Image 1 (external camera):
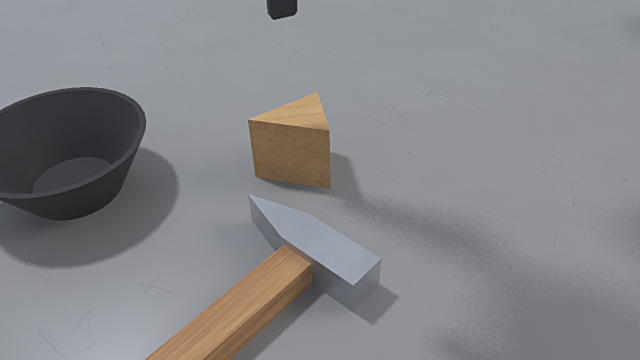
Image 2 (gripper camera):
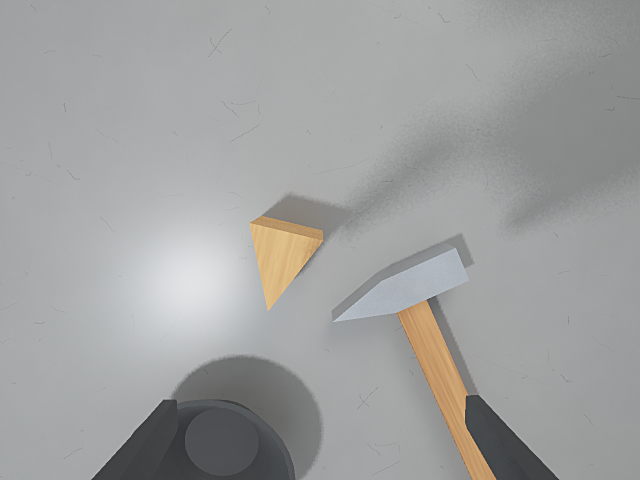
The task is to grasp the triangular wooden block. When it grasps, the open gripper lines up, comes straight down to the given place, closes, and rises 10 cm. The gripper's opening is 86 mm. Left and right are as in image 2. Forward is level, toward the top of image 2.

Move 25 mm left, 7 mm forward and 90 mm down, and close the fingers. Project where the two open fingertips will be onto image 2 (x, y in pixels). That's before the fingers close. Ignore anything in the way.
(189, 300) and (355, 298)

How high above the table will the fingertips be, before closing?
47 mm

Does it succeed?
No.

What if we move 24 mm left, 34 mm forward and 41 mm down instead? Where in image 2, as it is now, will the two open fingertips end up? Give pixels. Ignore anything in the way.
(147, 271) and (370, 268)

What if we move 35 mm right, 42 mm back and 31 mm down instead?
(300, 469) and (521, 465)

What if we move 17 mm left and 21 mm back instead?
(125, 476) and (406, 472)

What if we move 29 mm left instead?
(79, 412) and (367, 408)

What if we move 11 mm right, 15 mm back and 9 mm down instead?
(224, 441) and (488, 437)
